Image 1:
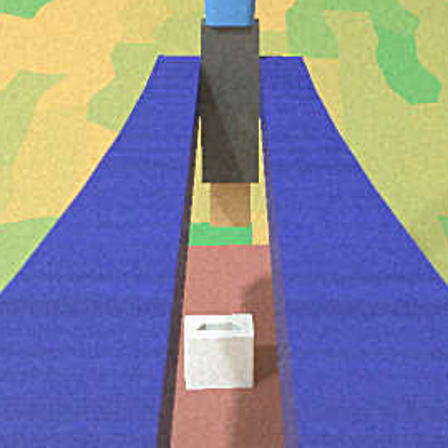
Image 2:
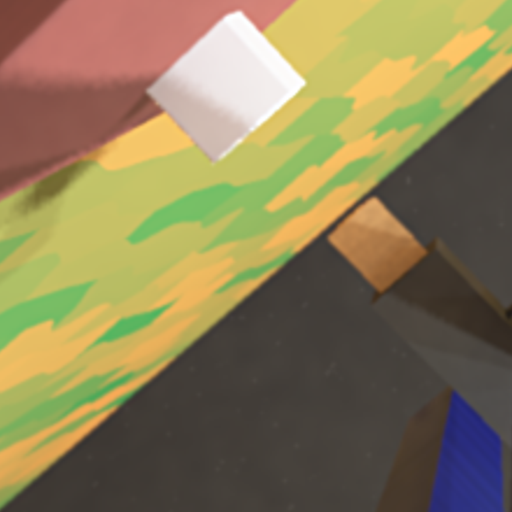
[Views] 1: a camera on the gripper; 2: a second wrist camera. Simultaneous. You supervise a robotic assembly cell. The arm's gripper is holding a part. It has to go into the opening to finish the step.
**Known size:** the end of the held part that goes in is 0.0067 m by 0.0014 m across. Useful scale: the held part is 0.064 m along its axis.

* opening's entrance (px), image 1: (219, 326)
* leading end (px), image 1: (230, 224)
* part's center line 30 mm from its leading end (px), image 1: (230, 48)
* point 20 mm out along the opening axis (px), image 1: (219, 212)
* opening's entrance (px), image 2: (259, 122)
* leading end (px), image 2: (350, 215)
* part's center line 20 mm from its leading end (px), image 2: (479, 347)
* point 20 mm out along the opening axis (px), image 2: (399, 273)
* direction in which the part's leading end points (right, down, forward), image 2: [-0.66, -0.72, -0.21]
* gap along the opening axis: 13 mm
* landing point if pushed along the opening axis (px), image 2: (263, 121)
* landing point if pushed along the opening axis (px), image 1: (229, 295)
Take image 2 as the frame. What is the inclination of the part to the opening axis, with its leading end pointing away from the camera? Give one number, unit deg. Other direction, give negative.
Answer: -4
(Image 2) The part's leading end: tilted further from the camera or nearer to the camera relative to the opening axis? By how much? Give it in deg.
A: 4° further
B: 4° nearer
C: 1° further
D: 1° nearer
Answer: B
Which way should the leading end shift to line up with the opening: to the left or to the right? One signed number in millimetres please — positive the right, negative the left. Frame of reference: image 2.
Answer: 0
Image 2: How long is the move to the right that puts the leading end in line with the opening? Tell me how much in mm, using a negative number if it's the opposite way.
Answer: 0
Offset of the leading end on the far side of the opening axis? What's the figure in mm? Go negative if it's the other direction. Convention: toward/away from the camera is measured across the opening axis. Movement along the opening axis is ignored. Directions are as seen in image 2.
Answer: 8
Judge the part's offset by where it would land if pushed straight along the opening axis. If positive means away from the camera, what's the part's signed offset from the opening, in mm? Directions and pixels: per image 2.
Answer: +8 mm
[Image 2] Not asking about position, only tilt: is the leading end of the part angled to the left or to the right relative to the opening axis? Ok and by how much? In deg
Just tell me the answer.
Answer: left, 1°
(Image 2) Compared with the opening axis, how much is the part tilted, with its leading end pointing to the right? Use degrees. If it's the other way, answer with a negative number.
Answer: -1
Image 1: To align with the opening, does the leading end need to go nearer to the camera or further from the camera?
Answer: nearer
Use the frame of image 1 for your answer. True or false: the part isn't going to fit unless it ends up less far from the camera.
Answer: True
